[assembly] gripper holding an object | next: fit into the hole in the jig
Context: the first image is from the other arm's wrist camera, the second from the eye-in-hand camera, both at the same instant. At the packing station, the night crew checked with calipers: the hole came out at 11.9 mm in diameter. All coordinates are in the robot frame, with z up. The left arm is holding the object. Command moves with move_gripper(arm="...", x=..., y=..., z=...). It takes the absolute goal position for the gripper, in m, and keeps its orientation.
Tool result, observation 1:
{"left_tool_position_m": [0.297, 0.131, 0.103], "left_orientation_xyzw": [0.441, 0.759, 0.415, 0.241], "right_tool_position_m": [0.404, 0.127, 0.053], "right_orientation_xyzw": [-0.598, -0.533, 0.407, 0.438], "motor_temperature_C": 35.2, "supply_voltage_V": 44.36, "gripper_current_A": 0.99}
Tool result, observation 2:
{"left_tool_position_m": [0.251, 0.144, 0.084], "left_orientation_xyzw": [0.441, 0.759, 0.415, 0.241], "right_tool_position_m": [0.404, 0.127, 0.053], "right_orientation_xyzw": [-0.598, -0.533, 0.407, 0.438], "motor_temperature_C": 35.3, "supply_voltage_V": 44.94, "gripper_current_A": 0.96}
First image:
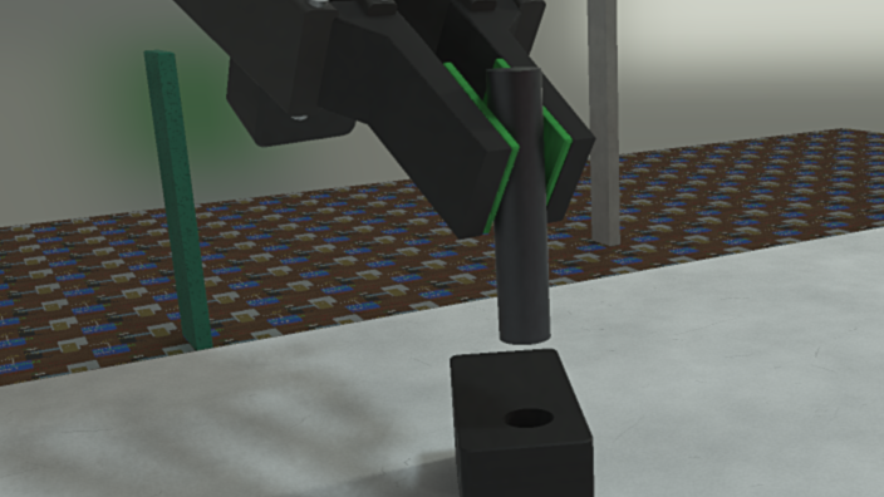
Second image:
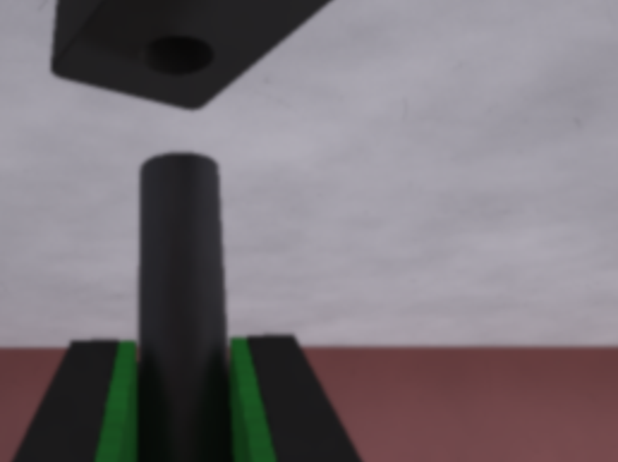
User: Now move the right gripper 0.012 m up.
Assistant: move_gripper(arm="right", x=0.404, y=0.127, z=0.065)
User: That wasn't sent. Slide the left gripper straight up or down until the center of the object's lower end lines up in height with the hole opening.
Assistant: move_gripper(arm="left", x=0.251, y=0.144, z=0.064)
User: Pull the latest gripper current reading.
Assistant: 0.96 A
